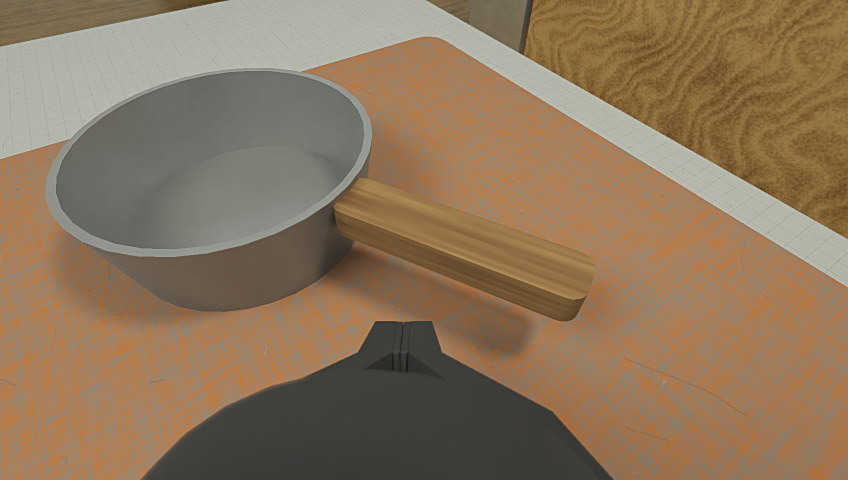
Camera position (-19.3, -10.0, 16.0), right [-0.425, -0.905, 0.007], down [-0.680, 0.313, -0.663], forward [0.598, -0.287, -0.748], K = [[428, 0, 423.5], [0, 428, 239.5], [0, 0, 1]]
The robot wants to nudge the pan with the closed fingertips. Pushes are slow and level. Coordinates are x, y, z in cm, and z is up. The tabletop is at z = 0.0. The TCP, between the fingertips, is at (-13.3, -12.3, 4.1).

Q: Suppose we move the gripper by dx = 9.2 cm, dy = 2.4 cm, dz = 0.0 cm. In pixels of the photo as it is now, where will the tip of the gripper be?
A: (265, 183)

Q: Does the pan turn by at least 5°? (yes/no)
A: no

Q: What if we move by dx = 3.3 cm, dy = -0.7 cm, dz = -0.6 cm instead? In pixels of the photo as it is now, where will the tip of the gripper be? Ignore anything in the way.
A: (386, 267)

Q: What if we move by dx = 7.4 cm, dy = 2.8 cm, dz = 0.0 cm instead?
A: (264, 213)
